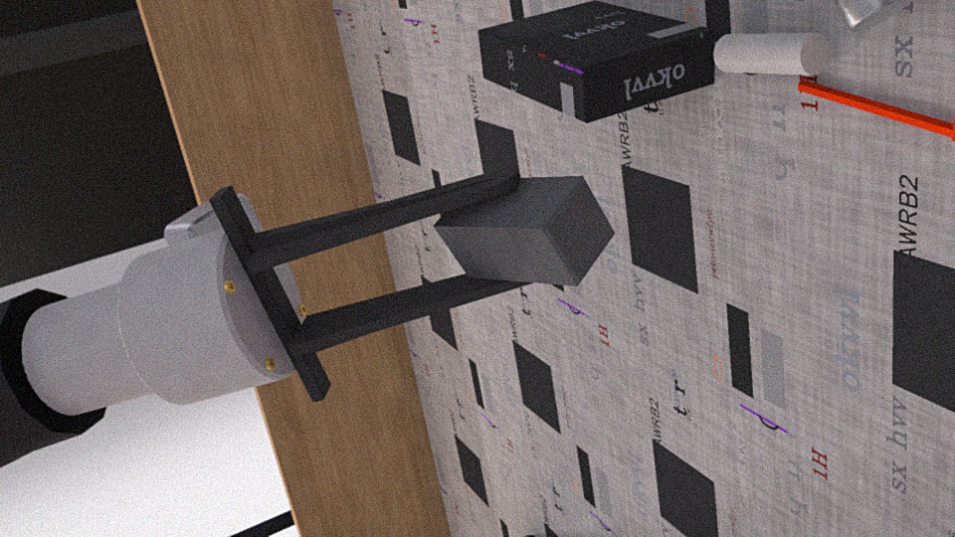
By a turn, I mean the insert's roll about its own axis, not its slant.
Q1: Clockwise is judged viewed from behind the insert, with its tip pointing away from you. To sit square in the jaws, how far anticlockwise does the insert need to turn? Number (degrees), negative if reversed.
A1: 14
